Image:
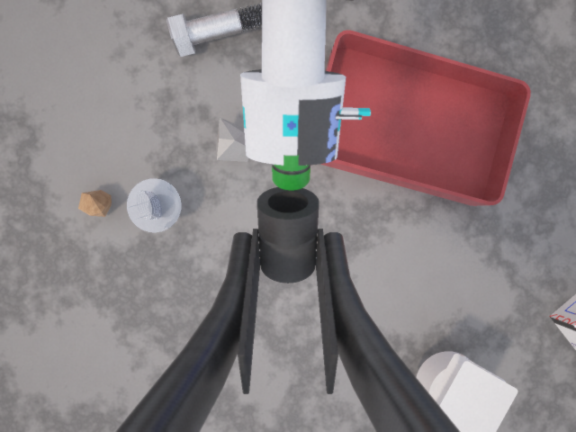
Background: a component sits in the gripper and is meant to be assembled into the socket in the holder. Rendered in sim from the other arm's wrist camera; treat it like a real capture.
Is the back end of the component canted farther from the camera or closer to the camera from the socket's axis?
closer
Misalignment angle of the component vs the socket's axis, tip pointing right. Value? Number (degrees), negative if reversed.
-1
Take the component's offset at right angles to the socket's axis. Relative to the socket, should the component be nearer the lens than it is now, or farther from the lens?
Nearer
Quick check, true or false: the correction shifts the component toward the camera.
True
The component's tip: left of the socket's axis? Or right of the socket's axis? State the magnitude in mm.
0.8 mm right
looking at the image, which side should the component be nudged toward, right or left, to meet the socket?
left
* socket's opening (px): [288, 201]
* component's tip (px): [290, 179]
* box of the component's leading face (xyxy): [273, 169, 308, 190]
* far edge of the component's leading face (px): [290, 169]
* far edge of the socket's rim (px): [288, 191]
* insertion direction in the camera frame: [0.00, 0.82, 0.57]
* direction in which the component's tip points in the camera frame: [-0.01, 0.76, 0.65]
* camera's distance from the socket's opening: 10.3 cm
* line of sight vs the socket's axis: 58 deg
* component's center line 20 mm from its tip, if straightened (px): [291, 109]
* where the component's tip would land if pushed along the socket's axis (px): [290, 192]
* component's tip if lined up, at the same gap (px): [288, 188]
